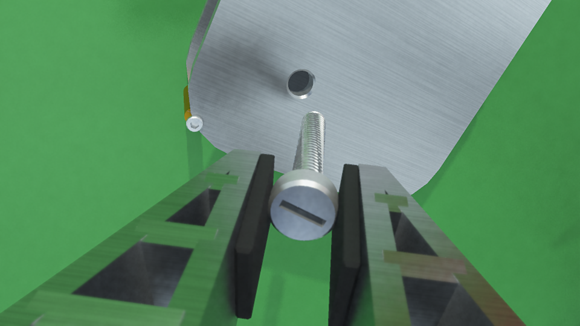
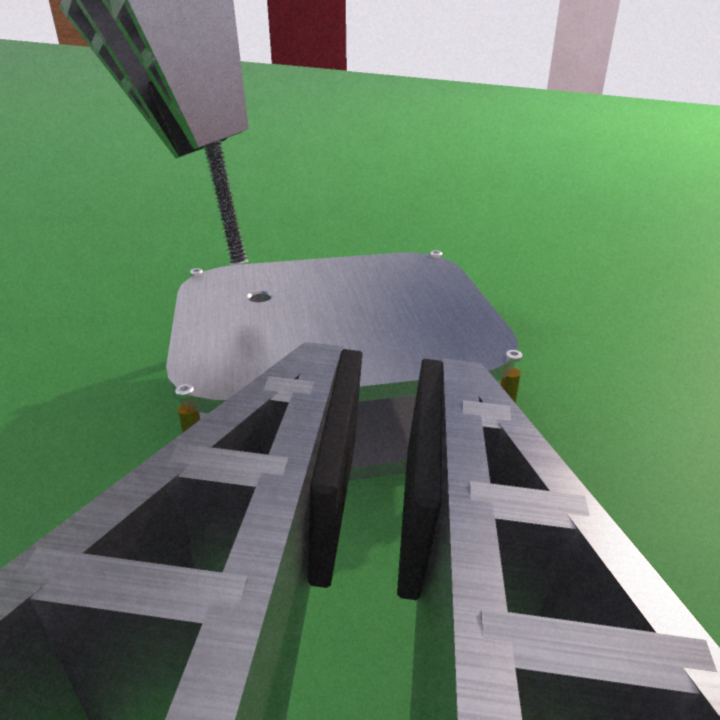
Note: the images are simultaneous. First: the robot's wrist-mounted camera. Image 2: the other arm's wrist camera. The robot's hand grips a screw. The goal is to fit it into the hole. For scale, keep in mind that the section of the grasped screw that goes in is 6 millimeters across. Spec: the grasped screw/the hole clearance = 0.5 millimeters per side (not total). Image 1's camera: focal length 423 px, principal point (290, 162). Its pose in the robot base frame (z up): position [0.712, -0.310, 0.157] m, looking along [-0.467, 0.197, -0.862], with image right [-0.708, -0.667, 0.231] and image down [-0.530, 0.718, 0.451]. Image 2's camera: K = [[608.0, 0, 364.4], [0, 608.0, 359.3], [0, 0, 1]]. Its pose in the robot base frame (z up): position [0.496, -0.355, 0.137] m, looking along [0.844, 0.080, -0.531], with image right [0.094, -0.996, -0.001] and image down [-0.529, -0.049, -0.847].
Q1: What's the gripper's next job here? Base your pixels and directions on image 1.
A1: Swing the screw's rear end 19° right and 2° down in the image, pivoting on its leading end. Move the screw 5.7 mm up in the image. Then guide it straight in.
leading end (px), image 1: (313, 121)
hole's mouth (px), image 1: (301, 84)
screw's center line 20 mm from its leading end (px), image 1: (309, 155)
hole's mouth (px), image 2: (259, 296)
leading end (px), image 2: (239, 263)
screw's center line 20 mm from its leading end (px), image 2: (224, 196)
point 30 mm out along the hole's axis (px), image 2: (250, 204)
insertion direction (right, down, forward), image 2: [0.00, 0.85, 0.53]
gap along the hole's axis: 12.9 mm
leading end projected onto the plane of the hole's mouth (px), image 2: (243, 301)
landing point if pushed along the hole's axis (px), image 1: (300, 104)
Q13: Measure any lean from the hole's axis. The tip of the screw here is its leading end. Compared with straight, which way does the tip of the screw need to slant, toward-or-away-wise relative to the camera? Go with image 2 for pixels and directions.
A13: Away from the camera
